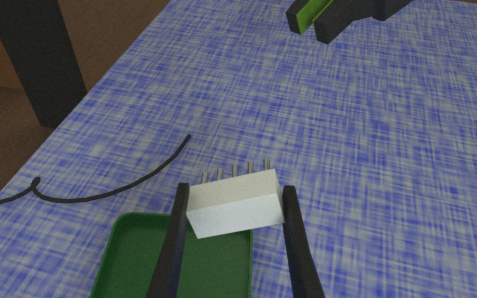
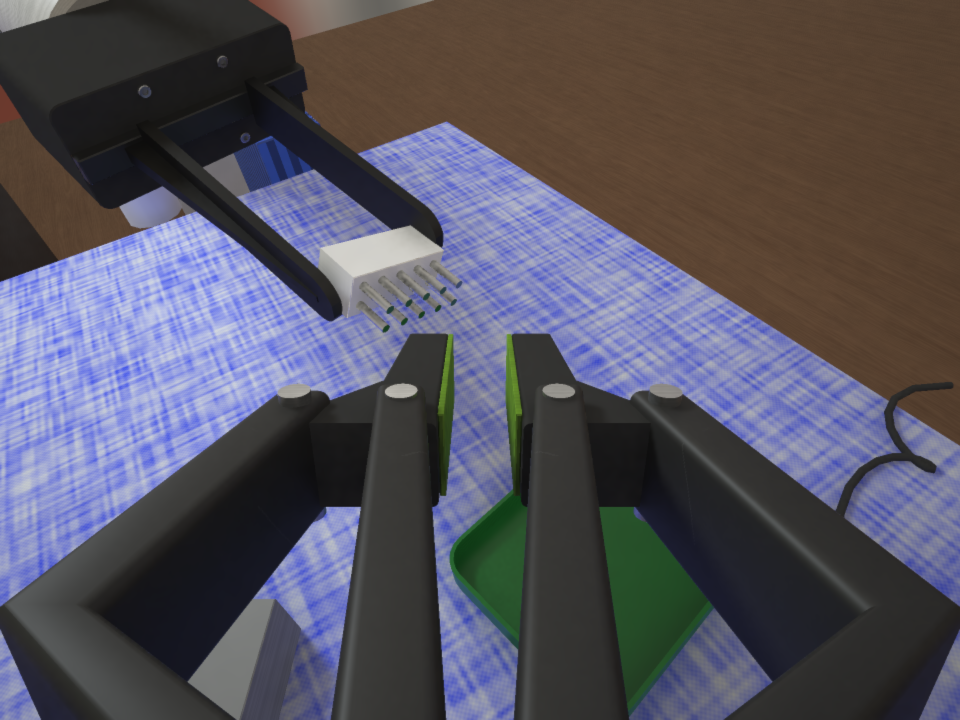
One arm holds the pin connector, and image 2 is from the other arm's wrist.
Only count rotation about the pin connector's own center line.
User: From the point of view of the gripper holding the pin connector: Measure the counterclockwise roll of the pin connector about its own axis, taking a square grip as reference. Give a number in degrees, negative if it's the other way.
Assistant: 18

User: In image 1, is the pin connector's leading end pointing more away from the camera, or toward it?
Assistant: away

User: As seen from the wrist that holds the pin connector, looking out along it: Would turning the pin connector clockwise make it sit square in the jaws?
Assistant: yes
